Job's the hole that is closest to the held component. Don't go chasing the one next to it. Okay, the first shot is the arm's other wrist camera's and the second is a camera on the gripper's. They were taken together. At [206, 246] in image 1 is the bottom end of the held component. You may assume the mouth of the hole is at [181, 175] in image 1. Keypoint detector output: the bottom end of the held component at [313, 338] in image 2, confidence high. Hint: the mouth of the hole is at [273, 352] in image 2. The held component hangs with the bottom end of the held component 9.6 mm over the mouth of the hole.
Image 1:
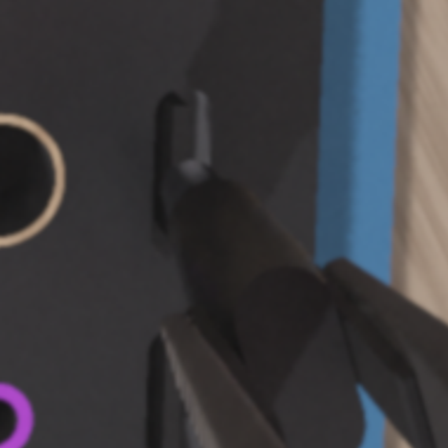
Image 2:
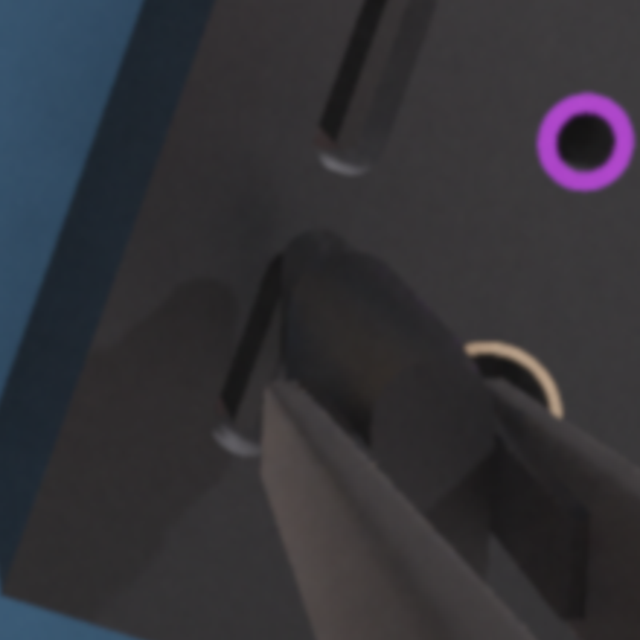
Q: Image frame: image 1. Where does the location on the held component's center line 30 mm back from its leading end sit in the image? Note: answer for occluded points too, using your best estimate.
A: [293, 362]
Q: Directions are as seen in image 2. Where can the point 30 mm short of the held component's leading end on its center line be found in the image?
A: [421, 482]
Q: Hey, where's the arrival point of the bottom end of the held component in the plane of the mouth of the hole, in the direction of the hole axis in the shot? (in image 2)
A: [288, 302]
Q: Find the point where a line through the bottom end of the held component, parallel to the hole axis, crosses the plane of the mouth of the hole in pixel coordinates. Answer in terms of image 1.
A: [181, 216]
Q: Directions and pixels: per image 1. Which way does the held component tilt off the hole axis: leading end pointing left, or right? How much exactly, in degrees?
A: right, 2°
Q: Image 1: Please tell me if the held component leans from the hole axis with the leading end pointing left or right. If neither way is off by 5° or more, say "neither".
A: neither
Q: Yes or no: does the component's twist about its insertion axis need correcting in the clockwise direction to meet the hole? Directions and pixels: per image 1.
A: Yes
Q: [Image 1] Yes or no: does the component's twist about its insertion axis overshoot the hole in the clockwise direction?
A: No
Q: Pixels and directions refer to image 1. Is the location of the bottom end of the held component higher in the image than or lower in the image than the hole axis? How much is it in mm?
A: lower, 5.6 mm
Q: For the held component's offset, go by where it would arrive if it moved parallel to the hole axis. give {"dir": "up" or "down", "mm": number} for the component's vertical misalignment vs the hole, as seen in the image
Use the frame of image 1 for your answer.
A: {"dir": "down", "mm": 5.6}
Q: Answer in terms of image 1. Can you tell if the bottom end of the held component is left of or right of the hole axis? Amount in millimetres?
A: right, 0.1 mm
